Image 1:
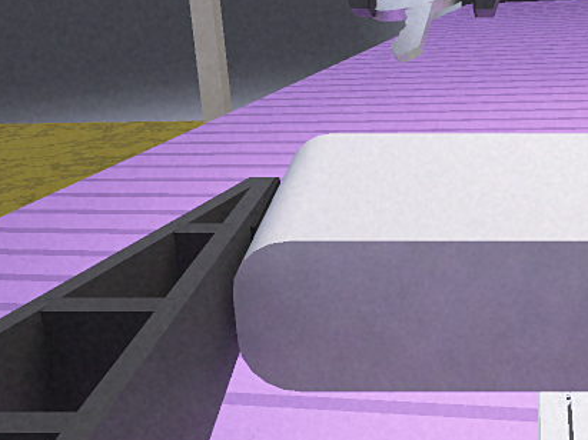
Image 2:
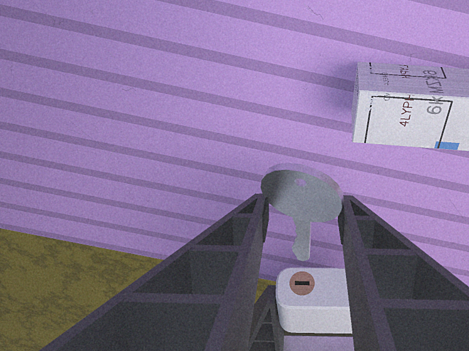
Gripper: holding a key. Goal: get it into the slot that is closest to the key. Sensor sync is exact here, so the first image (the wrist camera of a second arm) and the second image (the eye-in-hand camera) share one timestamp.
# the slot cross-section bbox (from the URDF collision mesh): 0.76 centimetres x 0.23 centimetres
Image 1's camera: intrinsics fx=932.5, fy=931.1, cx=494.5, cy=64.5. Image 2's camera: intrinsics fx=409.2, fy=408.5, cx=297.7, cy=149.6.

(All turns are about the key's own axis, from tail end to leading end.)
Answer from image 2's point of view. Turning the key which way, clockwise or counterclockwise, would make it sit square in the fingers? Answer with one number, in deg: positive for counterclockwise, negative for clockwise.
15
